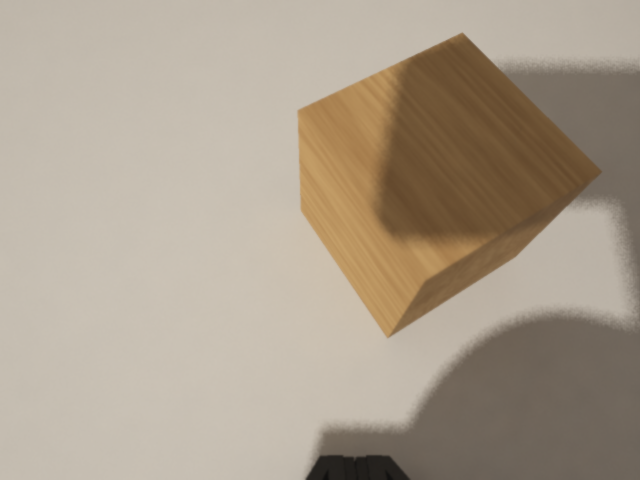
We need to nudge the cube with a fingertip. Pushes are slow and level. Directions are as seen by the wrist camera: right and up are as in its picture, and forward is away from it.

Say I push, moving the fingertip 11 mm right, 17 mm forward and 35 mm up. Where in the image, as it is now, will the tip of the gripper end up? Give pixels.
[391, 293]

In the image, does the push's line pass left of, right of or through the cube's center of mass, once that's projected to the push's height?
Through it

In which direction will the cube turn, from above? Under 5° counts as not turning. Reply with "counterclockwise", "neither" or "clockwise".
neither
